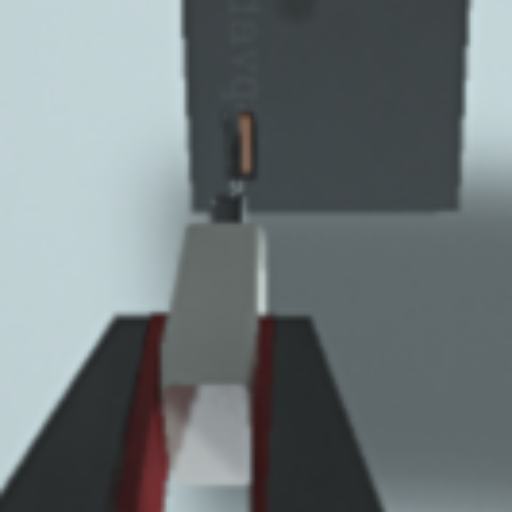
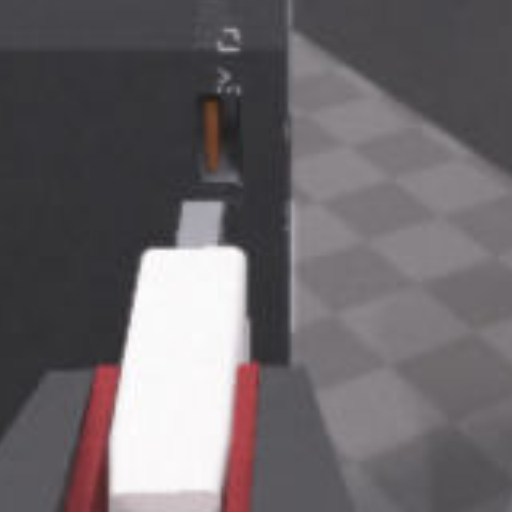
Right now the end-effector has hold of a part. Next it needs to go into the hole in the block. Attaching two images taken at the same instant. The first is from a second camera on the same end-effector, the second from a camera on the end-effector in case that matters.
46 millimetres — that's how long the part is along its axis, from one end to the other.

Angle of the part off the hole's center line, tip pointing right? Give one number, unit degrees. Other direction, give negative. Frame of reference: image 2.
0
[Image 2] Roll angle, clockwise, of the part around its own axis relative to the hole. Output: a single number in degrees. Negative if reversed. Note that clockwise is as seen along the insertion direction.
0
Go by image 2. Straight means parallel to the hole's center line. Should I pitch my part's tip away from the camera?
Yes.
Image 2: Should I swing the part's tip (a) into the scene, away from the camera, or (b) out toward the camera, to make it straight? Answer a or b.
a
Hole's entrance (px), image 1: [240, 146]
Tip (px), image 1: [231, 230]
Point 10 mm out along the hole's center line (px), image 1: [236, 176]
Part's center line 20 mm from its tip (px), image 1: [222, 307]
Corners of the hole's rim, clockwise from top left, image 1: [224, 112], [254, 112], [256, 180], [226, 180]
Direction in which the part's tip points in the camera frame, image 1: [-0.09, -0.33, 0.94]
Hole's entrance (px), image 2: [218, 139]
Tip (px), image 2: [204, 247]
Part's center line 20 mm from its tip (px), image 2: [191, 360]
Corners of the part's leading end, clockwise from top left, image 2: [182, 201], [223, 200], [226, 291], [185, 292]
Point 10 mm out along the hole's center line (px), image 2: [213, 177]
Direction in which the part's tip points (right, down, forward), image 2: [-0.08, -0.41, 0.91]
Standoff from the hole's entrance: 25.9 mm
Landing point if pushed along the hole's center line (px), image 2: [218, 140]
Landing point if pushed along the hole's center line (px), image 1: [240, 146]
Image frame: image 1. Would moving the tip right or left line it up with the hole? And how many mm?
0.0 mm
